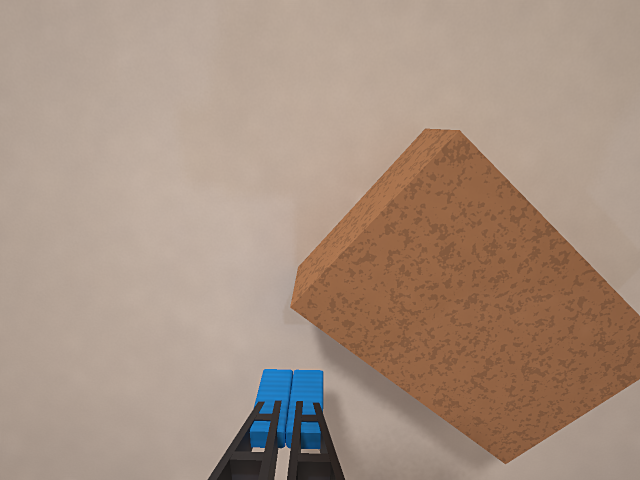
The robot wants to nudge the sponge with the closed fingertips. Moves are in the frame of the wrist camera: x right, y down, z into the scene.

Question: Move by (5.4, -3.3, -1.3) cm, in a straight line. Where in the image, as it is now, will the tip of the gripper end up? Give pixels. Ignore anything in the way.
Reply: (464, 290)

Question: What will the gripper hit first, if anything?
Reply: The sponge

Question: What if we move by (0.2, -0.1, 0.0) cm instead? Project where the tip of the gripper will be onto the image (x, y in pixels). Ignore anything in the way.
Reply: (298, 374)

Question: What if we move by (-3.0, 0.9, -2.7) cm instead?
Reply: (172, 454)
